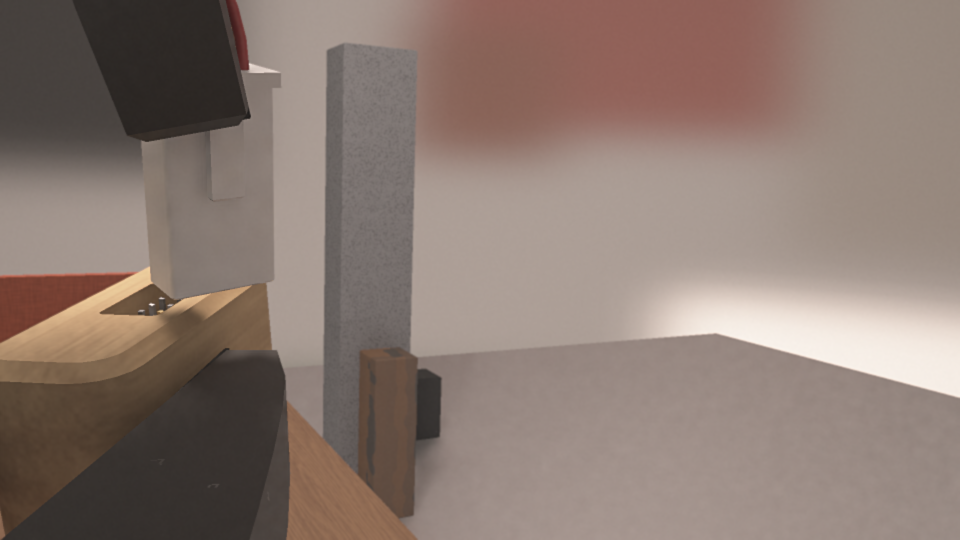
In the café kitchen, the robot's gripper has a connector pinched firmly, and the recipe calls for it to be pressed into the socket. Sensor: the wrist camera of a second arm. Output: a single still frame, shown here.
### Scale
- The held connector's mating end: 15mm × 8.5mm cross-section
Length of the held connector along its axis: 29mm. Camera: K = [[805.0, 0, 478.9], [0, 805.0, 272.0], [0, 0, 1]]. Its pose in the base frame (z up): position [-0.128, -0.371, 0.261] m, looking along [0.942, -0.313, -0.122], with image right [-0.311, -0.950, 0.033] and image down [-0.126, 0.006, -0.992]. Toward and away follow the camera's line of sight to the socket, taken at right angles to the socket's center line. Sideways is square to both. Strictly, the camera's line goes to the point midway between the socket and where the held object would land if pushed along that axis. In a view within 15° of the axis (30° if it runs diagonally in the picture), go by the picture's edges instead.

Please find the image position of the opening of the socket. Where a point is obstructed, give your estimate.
(154, 298)
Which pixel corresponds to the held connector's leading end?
(214, 281)
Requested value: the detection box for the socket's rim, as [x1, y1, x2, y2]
[95, 282, 207, 316]
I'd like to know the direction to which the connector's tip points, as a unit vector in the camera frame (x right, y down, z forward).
[-0.08, 0.94, 0.35]
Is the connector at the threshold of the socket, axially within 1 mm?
no
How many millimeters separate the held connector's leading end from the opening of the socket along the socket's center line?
4 mm
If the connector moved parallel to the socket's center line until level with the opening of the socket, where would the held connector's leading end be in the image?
(216, 306)
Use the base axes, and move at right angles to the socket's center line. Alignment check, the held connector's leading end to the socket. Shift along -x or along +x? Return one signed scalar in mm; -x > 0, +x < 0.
-7
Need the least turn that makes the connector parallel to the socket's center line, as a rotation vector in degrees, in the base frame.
[-3, 6, -1]
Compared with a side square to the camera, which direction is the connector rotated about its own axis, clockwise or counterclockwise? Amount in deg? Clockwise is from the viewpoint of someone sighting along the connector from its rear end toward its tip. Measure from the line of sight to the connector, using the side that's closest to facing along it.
counterclockwise, 23 degrees
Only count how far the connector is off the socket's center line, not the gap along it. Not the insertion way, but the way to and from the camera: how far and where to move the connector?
7 mm farther from the camera
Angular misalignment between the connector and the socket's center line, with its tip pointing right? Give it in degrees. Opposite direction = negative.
-3
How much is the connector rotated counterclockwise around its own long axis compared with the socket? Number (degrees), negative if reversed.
-42
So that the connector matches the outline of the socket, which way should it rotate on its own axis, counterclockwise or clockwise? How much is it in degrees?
counterclockwise, 42 degrees
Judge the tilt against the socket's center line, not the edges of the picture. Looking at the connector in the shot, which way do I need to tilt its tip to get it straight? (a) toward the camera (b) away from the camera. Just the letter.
a
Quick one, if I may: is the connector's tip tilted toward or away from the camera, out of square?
Away
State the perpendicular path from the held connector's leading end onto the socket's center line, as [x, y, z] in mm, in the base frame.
[7.0, 8.6, 0.2]
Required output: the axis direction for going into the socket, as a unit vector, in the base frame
[0.13, -0.09, -0.99]
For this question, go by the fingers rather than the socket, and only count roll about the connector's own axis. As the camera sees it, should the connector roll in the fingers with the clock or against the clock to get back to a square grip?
with the clock
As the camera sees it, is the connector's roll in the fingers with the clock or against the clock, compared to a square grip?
against the clock
